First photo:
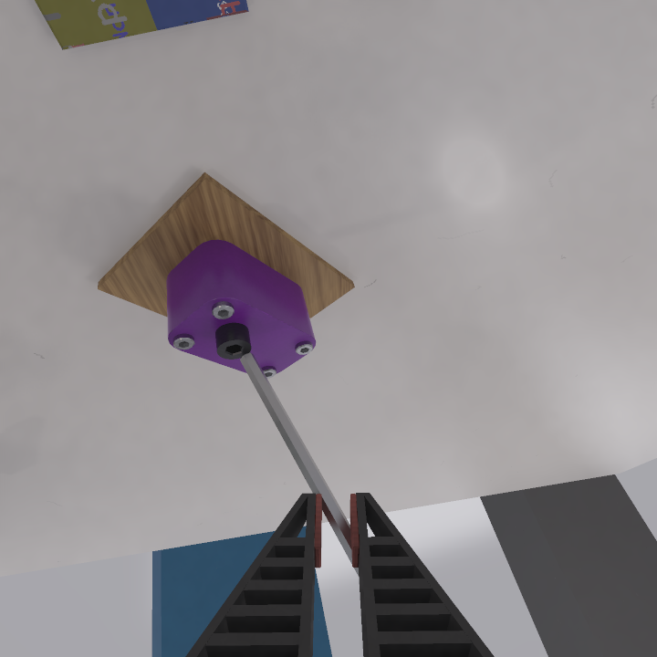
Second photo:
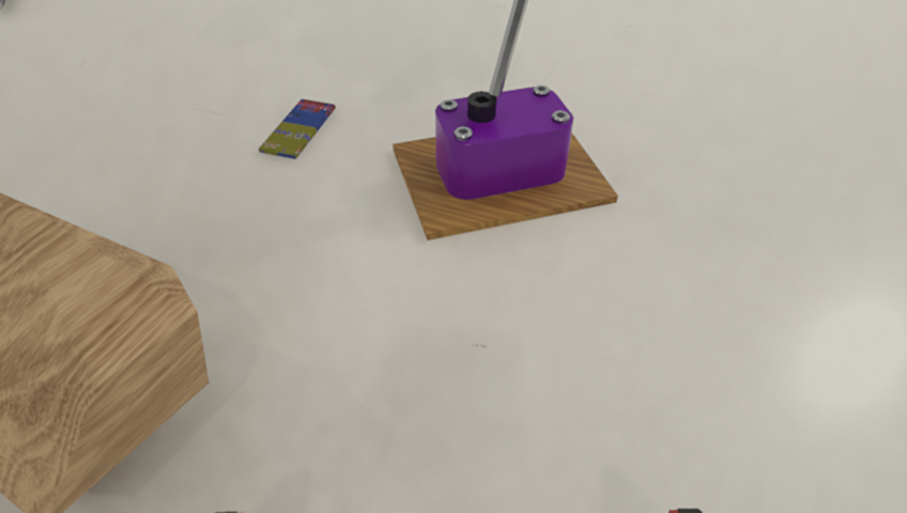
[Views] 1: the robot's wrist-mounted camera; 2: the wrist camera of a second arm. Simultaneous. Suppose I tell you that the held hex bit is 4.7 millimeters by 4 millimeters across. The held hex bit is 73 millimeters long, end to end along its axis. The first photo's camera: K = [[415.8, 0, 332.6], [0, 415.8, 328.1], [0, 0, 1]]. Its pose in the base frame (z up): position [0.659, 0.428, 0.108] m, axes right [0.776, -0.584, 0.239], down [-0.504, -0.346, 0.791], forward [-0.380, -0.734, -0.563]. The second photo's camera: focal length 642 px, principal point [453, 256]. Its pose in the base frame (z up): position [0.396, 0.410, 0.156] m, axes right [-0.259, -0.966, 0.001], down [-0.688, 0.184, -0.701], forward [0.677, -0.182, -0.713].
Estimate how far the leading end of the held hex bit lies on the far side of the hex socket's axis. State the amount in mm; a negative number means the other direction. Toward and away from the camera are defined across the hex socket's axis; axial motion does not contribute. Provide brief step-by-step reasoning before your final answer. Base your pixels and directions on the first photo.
The first photo: tip at [246, 356], hex socket at [234, 350]
The second photo: tip at [494, 94], hex socket at [482, 98]
Let g be the gap along the axis, d the offset away from the first photo's camera, and s the offset to the right in the first photo
s ≈ 3.3 mm
In the first photo it looks 2.5 mm out along the axis: 0.83 g + 0.56 d - 0.01 s = 2.5
In the second photo it looks 4.3 mm across the axis (right is positive): 0.91 d + 0.42 s = 4.3
Solving: g = 0.9 mm, d = 3.2 mm
=> 3.2

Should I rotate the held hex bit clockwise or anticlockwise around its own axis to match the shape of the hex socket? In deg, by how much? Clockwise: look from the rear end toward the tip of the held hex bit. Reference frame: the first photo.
anticlockwise, 19°

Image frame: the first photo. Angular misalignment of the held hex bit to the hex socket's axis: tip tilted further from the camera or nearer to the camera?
nearer

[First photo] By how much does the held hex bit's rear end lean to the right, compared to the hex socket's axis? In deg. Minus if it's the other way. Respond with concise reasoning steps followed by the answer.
Tip at [246, 356]
50 mm back along its center line: [328, 503]
If it were straight, that would be at [270, 524]
The difference has a component of 62.0 px to the right
At about 3.94 px/mm, that's 62.0 / 3.94 = 15.7 mm
Its rear end leans asin(15.7 / 50) = 18° that way, so its tip points to the left
=> 18
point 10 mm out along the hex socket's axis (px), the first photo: [237, 377]
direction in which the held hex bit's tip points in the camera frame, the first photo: [-0.52, -0.76, 0.38]
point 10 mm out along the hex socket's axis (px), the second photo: [483, 73]
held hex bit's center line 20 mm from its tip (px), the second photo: [510, 37]
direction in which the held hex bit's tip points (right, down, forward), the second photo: [-0.23, 0.83, 0.51]
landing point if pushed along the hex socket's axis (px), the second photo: [494, 96]
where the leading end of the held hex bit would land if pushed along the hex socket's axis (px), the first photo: [245, 354]

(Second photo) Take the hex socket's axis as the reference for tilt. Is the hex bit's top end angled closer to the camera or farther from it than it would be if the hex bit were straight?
It's angled farther from the camera.

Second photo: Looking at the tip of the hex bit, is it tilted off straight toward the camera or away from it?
Toward

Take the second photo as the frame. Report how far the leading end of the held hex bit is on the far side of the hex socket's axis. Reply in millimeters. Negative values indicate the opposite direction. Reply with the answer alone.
1.7

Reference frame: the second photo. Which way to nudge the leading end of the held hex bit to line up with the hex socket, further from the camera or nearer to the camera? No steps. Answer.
nearer
